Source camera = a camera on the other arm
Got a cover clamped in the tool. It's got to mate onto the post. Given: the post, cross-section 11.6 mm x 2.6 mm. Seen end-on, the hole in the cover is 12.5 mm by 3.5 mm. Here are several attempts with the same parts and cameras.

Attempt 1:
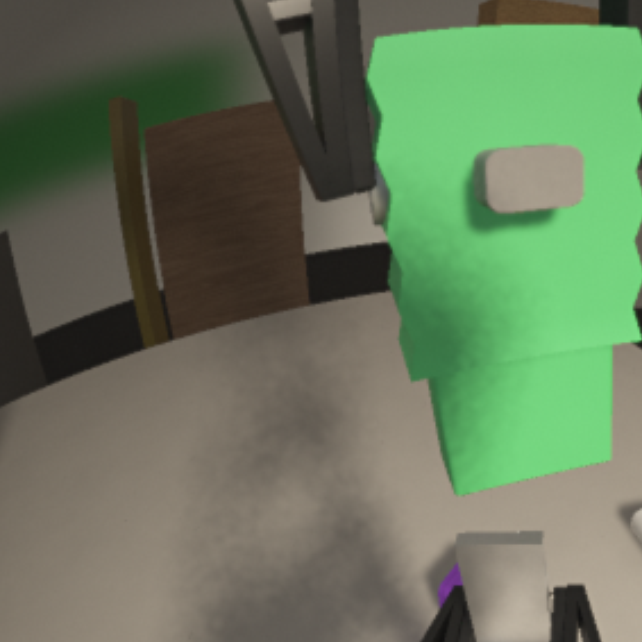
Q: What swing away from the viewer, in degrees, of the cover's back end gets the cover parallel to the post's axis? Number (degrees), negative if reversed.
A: 0
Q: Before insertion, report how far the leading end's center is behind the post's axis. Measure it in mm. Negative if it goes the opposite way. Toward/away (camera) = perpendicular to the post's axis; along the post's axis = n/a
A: +1.9
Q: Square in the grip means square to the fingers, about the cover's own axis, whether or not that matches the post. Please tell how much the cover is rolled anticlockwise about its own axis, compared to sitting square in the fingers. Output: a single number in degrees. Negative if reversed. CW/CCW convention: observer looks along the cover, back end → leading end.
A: -9
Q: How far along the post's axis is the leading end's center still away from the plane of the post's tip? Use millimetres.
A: 10.6 mm

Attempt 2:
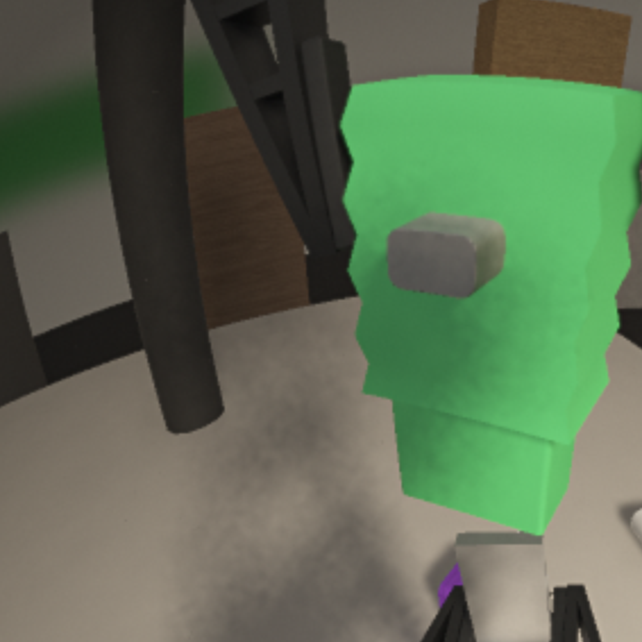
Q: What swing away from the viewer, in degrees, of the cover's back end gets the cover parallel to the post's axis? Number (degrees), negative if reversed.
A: +8
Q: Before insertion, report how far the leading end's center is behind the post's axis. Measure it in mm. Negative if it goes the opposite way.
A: +2.4
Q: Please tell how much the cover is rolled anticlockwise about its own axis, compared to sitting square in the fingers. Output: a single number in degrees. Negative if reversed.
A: -17
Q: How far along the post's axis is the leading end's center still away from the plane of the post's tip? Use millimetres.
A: 6.2 mm

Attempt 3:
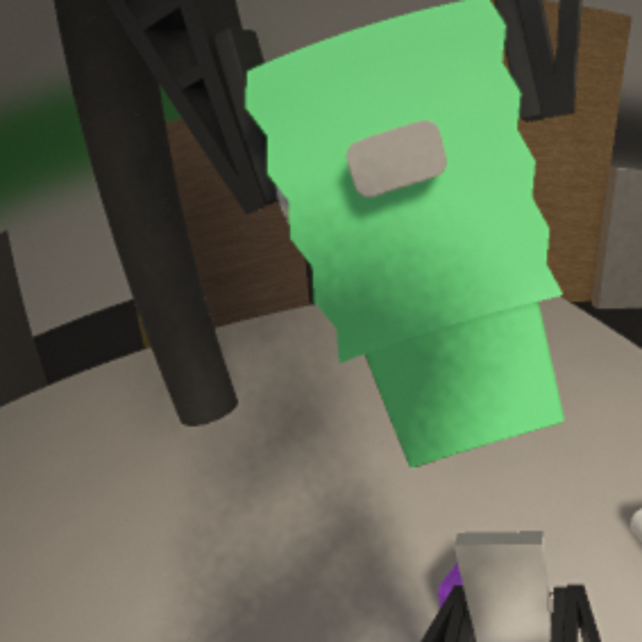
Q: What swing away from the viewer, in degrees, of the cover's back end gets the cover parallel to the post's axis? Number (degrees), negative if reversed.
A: -2
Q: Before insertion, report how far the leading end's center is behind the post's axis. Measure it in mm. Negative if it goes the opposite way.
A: +5.5
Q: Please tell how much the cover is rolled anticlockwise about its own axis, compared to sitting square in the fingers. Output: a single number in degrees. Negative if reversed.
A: +15
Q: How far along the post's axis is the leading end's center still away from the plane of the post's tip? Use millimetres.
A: 13.6 mm

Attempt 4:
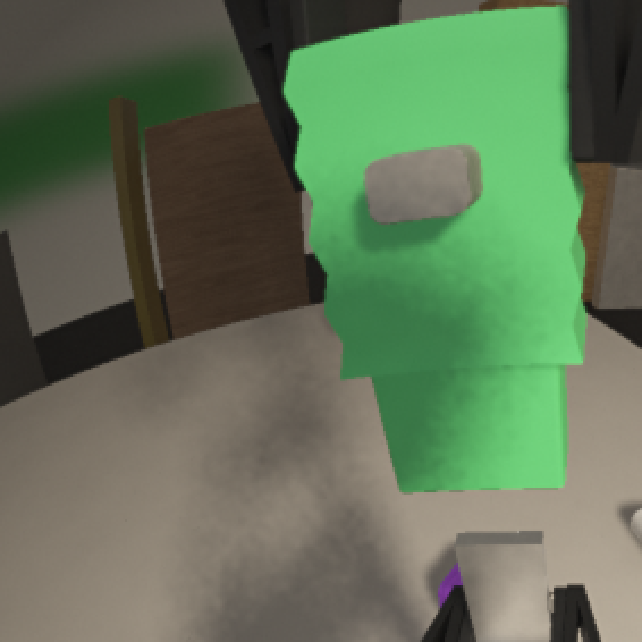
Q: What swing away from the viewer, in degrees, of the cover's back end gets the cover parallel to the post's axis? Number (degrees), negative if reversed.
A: +1
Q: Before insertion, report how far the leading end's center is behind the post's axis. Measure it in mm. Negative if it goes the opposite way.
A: -0.3
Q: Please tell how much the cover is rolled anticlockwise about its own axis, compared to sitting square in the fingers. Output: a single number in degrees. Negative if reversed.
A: +21
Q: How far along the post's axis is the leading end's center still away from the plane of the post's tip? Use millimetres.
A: 11.4 mm

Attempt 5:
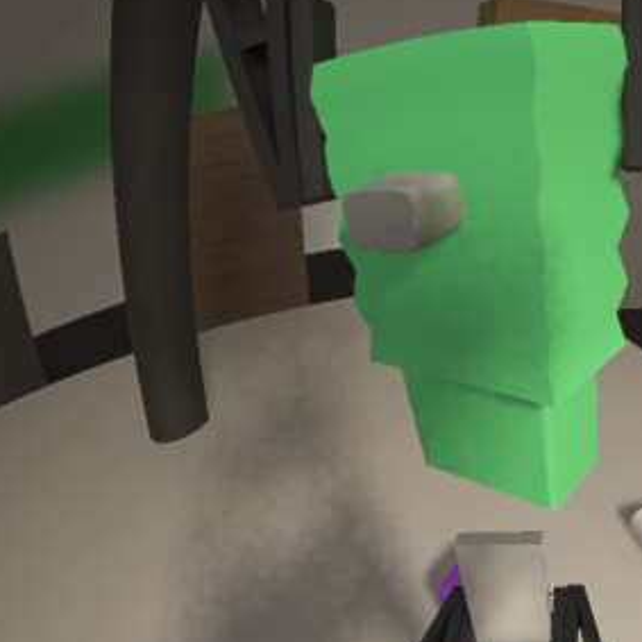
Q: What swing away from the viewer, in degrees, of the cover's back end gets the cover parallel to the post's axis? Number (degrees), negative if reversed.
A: +7
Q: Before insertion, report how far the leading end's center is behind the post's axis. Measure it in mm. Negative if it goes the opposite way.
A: +1.3
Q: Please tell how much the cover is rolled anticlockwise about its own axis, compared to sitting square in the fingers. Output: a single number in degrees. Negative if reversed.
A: -29
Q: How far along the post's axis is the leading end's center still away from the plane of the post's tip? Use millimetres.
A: 10.4 mm

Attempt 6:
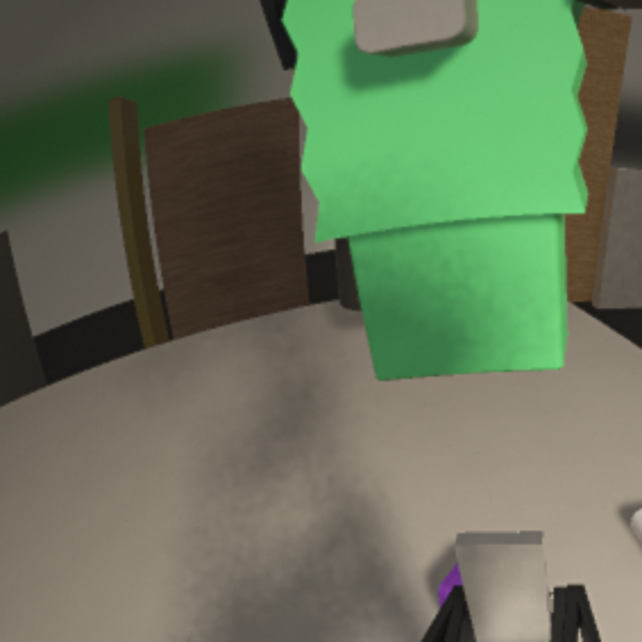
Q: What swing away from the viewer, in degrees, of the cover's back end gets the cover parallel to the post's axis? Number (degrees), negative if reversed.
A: 0
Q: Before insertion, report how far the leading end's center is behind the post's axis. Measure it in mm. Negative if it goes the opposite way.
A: -0.2
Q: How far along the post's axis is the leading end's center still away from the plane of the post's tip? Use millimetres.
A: 25.5 mm

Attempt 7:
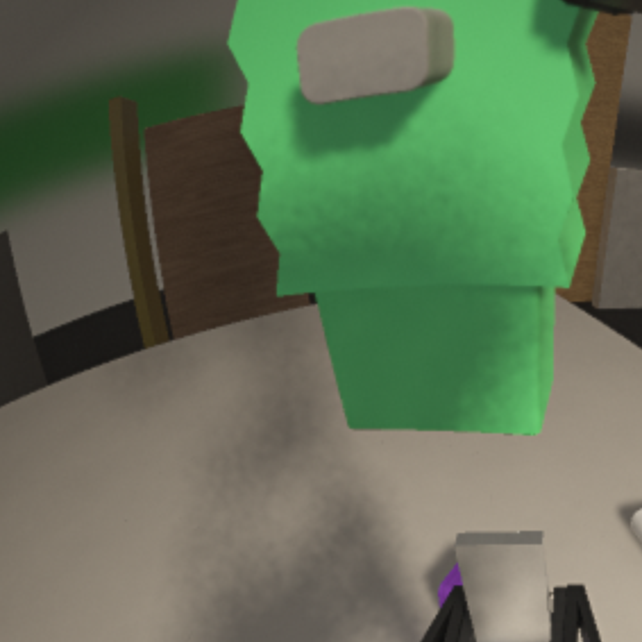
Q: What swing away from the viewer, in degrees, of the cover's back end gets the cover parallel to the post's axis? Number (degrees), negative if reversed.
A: +8
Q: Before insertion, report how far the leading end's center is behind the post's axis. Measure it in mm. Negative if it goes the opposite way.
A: -5.5
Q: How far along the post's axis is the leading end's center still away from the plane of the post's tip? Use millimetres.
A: 23.0 mm
